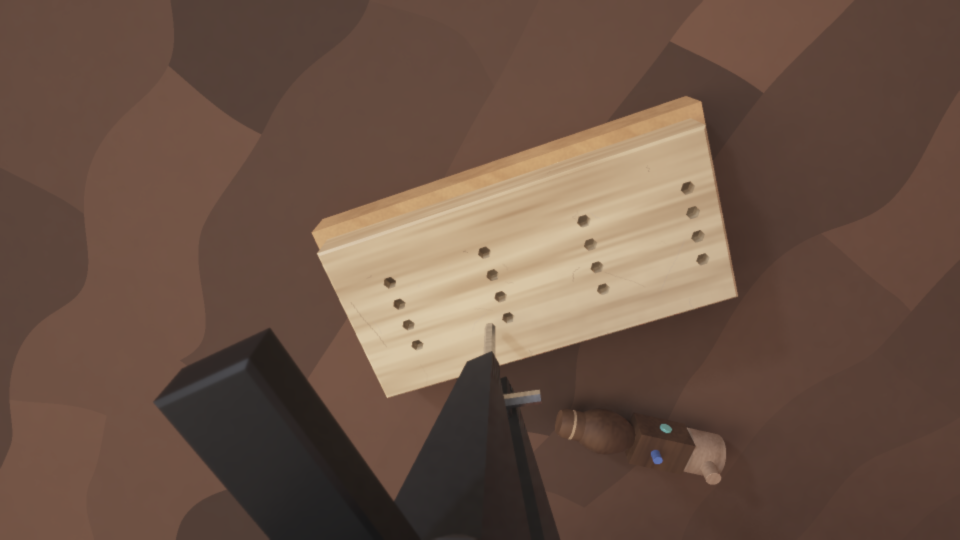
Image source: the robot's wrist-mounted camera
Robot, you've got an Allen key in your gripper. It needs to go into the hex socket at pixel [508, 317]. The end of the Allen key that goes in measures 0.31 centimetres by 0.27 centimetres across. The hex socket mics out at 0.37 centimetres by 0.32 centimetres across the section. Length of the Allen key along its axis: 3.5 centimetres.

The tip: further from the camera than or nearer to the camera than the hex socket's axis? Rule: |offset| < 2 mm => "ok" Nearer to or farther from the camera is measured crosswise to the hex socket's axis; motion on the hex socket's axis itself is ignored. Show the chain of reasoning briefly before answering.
Tip at (490,326), hex socket at (508,317)
Gap along the axis ≈ 3.6 mm
Pushed straight in, it lands at (490,320)
Its miss has a component of 2.1 px further from the camera
Scale that way ≈ 3.18 px/mm
Offset = 2.1 / 3.18 = 0.7 mm
So: ok
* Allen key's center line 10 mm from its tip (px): (489,346)
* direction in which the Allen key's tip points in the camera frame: [0.03, -0.42, 0.91]
